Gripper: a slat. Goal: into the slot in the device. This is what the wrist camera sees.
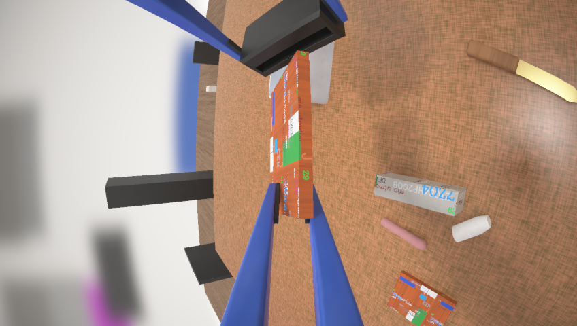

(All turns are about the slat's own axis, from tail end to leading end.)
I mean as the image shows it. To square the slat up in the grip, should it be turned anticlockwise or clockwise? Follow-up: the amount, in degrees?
17° anticlockwise
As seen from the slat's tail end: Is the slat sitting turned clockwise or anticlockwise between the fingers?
clockwise
